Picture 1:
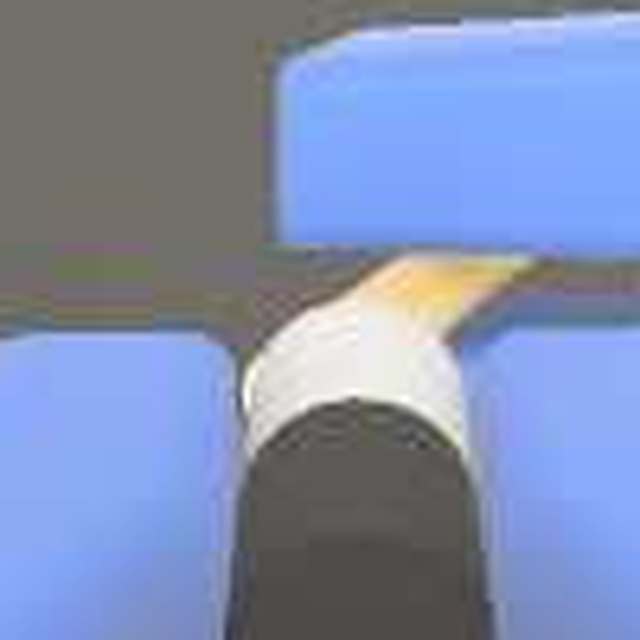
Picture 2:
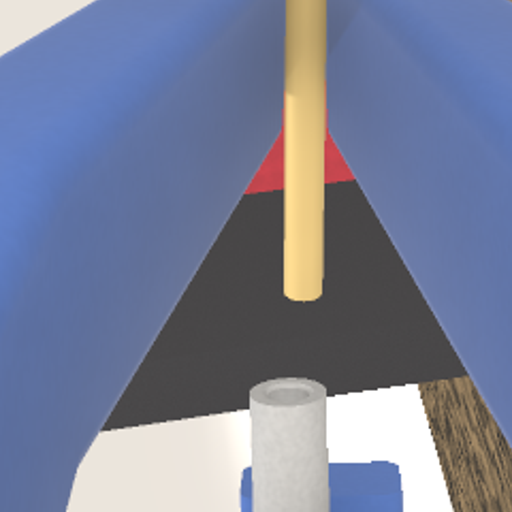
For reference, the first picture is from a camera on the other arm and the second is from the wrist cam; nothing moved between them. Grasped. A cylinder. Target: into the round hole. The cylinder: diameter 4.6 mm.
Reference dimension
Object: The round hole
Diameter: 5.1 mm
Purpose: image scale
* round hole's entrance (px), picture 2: (287, 391)
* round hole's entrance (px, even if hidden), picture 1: (356, 407)
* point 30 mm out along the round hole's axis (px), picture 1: (354, 267)

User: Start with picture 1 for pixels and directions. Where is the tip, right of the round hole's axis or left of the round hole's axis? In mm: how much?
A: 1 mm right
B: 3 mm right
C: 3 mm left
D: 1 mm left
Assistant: C

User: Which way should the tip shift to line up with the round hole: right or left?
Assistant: right

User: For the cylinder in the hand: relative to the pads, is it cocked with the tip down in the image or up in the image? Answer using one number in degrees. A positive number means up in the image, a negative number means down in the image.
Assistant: 0
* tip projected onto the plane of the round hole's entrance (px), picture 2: (305, 382)
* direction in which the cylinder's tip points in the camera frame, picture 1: [-0.20, 0.27, -0.94]

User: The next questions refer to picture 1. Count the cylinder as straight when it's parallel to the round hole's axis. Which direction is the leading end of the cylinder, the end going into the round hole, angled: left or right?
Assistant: left
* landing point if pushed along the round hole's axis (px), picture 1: (288, 456)
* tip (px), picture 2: (303, 291)
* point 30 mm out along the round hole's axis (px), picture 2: (280, 141)
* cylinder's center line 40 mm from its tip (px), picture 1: (467, 259)

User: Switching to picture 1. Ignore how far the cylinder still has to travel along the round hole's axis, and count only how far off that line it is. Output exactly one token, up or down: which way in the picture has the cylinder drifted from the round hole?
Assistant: down
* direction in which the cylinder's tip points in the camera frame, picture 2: [-0.01, 0.95, 0.32]

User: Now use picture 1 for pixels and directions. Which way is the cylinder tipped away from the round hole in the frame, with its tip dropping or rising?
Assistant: rising

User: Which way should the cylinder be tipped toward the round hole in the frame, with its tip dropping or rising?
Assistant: dropping
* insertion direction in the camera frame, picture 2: [0.03, 0.99, 0.10]
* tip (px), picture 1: (292, 395)
